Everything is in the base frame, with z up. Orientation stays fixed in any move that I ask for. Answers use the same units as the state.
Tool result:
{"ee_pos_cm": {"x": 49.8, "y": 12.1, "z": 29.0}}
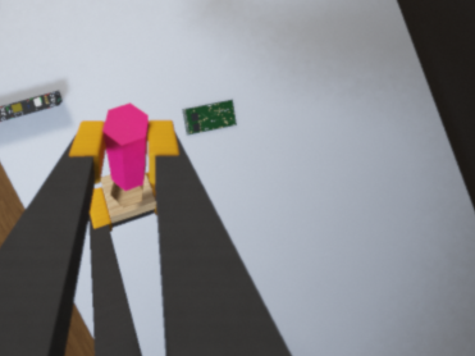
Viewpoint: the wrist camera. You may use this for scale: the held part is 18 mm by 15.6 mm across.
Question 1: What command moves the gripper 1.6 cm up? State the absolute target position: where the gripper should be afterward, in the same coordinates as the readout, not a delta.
{"x": 49.8, "y": 12.1, "z": 30.6}
